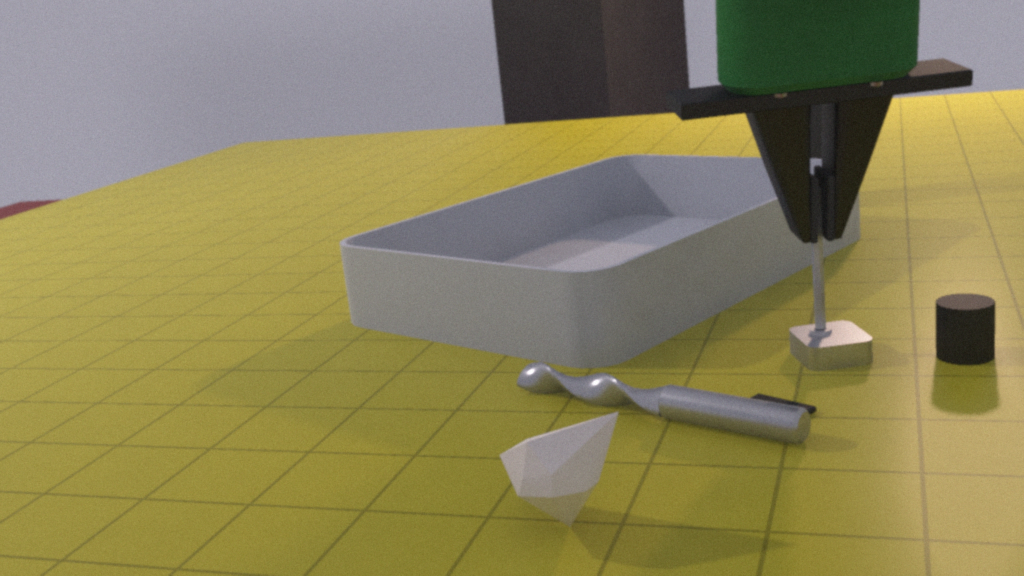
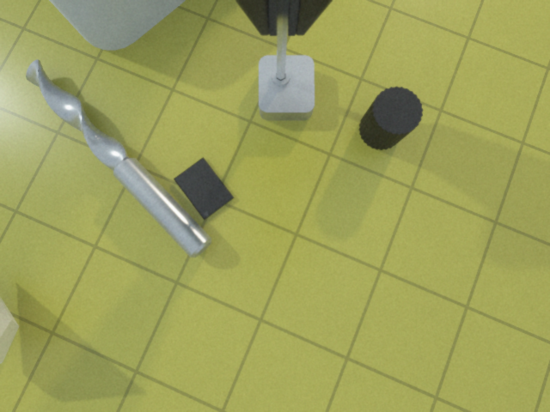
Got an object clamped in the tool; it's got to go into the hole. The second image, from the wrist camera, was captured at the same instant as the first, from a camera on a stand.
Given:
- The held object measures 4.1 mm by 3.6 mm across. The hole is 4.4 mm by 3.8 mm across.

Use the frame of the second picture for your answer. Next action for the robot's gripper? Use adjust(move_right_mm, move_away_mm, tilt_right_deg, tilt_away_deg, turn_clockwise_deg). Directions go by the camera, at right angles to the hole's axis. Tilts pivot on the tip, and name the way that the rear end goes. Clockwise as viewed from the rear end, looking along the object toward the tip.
adjust(0.0, 0.0, 0, 0, 0)
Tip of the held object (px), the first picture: [820, 328]
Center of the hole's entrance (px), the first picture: [820, 328]
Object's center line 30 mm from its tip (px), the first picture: [817, 252]
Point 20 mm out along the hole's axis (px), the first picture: [818, 278]
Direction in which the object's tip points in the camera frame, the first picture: [0.11, 0.96, 0.26]
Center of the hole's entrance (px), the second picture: [280, 75]
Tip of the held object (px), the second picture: [280, 75]
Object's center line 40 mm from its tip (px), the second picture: [282, 8]
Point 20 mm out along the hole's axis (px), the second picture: [281, 47]
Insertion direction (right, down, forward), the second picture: [0.00, 0.12, 0.99]
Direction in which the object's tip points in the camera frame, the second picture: [0.00, 0.12, 0.99]
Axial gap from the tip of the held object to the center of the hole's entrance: 0 mm
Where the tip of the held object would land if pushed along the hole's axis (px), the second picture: [280, 75]
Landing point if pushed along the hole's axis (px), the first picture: [820, 328]

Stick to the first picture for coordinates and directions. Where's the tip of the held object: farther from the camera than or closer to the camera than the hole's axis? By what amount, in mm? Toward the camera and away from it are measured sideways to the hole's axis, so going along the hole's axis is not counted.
0 mm
